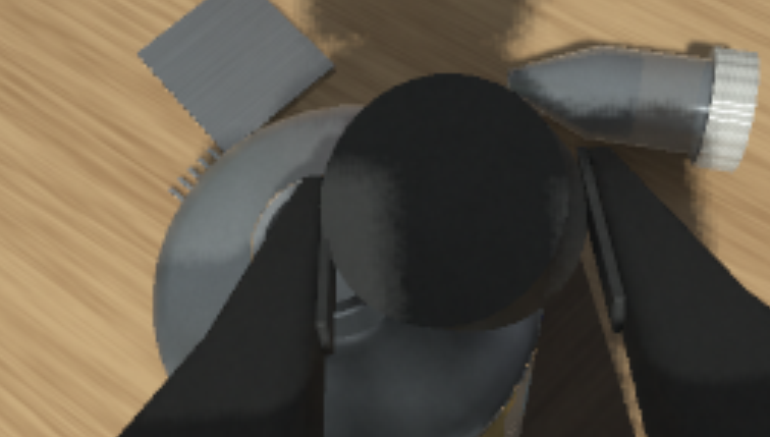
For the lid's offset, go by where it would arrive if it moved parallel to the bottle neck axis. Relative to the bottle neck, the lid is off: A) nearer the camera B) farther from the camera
A

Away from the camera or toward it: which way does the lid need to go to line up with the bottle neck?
away

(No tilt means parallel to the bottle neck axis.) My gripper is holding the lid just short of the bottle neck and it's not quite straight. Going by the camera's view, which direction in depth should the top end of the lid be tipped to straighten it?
Away from the camera

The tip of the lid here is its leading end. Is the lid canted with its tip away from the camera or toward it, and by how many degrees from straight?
Tip away from the camera, 8°

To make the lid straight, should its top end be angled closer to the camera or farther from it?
It should be angled farther from the camera.

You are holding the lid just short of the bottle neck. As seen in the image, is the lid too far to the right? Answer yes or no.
Yes

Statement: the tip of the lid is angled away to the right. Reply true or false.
true

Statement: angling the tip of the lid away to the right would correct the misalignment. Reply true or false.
false

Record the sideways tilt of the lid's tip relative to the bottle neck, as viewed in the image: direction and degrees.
Right, 17°
